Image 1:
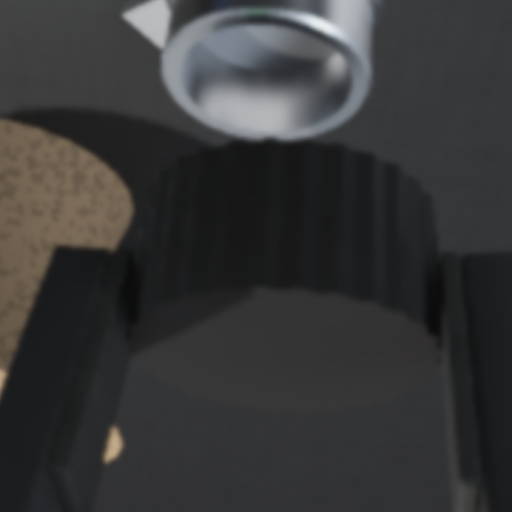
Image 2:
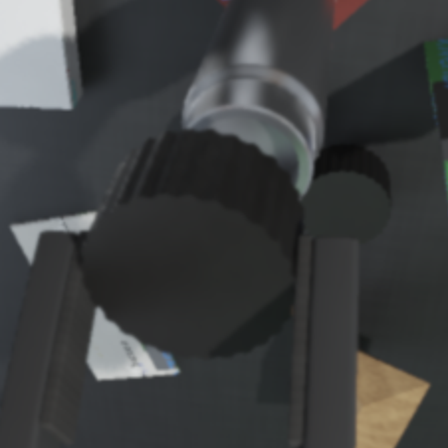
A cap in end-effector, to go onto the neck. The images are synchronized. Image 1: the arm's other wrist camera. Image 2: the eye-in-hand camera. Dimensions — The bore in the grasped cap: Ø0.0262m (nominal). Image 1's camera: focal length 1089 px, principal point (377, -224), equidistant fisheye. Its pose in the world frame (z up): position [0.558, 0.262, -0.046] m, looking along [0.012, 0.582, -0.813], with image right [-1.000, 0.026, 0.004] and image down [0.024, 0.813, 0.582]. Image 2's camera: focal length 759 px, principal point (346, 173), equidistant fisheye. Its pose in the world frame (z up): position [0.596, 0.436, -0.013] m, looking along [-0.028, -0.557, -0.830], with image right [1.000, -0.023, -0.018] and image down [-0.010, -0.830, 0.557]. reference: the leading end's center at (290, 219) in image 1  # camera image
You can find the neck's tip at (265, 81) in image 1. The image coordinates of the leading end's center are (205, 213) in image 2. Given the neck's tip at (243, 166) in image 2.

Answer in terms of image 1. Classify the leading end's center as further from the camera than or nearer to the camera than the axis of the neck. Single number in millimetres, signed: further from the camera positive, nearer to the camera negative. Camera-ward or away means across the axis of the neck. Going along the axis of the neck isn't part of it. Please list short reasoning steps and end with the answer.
Image 1: leading end at (290, 219), neck at (265, 81)
Image 2: leading end at (205, 213), neck at (243, 166)
Let g be the gap along the axis, d the offset away from image 1's camera, and s the offset to the right in image 1
s ≈ 3.8 mm
In image 1 it looks 14.9 mm out along the axis: 0.79 g + 0.62 d - 0.01 s = 14.9
In image 2 it looks 8.6 mm out along the axis: 0.57 g - 0.81 d + 0.13 s = 8.6
Solving: g = 17.2 mm, d = 2.1 mm
Answer: 2.1
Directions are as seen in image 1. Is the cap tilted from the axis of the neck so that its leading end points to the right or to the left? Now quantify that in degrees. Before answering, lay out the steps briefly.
Leading end at (290, 219)
10 mm back along its center line: (286, 299)
If it were straight, that would be at (286, 299)
The difference has a component of 0.3 px to the right
At about 9.75 px/mm, that's 0.3 / 9.75 = 0.0 mm
Its tail end leans asin(0.0 / 10) = 0° that way
Answer: 0°
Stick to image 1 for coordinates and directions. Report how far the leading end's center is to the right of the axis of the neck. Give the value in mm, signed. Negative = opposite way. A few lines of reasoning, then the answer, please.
Leading end at (290, 219), neck at (265, 81)
Gap along the axis ≈ 17.3 mm
Pushed straight on, it lands at (297, 95)
Its miss has a component of 32.4 px to the right
Scale that way ≈ 8.5 px/mm
Offset = 32.4 / 8.5 = 3.8 mm
Answer: 3.8
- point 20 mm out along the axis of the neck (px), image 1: (254, 227)
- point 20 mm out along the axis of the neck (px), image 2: (226, 236)
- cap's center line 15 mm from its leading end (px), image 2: (188, 276)
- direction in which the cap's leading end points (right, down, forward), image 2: [0.02, -0.56, 0.83]
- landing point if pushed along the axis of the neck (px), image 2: (222, 154)
